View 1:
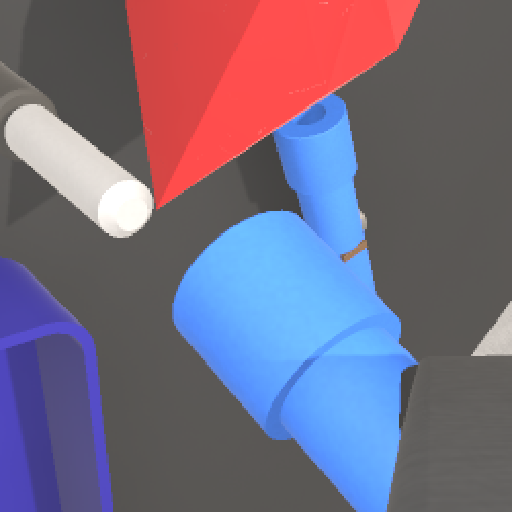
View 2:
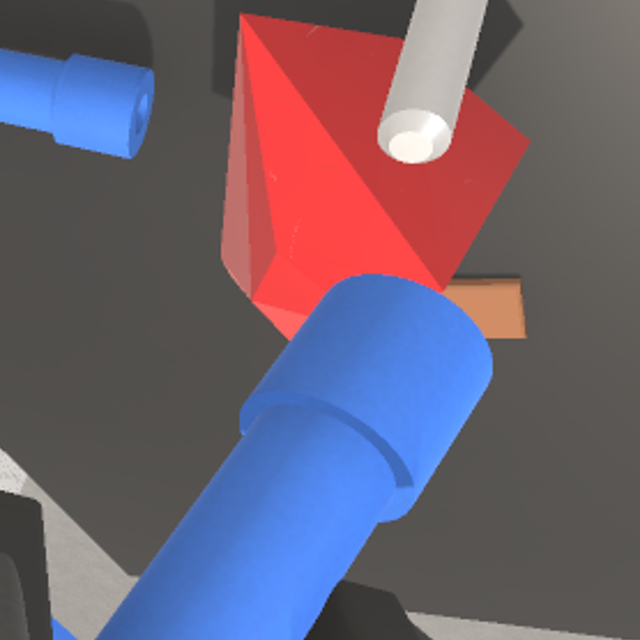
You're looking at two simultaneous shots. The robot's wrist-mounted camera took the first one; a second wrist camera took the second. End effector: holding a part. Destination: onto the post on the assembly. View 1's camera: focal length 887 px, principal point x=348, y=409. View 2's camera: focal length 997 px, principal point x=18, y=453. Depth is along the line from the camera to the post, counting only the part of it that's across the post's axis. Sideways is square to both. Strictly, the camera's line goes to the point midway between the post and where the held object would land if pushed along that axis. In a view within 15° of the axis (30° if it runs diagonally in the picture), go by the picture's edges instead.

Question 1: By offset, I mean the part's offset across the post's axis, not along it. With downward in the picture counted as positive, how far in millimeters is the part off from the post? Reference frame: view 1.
-2.3 mm
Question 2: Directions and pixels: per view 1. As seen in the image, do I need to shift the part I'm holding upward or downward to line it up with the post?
downward
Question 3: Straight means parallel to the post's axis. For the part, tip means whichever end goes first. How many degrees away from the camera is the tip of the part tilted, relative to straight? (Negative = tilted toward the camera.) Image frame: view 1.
-14°
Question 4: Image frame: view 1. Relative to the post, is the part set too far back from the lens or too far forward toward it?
Too far forward toward the lens, 3.5 mm.
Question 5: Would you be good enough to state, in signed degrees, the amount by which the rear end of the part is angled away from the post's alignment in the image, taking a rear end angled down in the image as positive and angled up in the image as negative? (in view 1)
+8°
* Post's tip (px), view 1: x=132, y=214
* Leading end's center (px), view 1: x=240, y=275
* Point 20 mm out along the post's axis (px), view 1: x=227, y=292
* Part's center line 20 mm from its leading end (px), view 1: x=365, y=412
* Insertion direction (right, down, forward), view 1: [-0.64, -0.54, 0.54]
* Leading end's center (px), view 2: x=403, y=341
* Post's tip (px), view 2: x=410, y=147
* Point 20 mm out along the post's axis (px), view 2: x=368, y=297
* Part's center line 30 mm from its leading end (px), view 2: x=237, y=583
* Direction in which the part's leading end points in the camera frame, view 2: [0.60, -0.72, 0.35]
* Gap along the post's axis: 23.3 mm
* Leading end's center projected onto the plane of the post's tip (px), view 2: x=449, y=161
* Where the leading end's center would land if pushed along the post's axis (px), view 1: x=125, y=183
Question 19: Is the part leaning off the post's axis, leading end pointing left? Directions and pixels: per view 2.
No
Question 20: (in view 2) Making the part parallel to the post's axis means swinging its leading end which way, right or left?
Left
